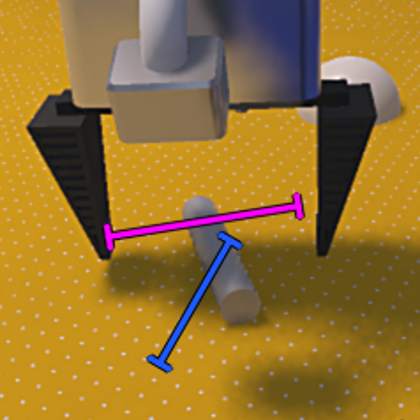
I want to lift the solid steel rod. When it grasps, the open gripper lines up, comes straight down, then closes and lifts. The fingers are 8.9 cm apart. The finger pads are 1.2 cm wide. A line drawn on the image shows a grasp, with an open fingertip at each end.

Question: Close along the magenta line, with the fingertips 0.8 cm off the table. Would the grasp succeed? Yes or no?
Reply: Yes
